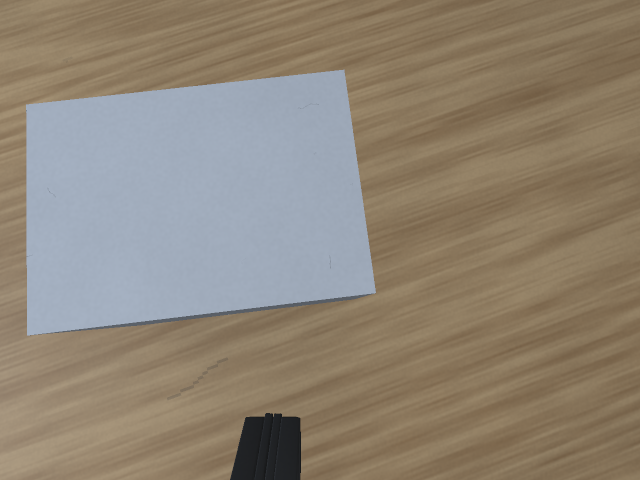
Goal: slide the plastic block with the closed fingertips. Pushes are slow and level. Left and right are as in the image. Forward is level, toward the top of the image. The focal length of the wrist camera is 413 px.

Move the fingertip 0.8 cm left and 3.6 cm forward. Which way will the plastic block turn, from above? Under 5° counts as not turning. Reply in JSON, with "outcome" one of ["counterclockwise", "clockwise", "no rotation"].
{"outcome": "no rotation"}
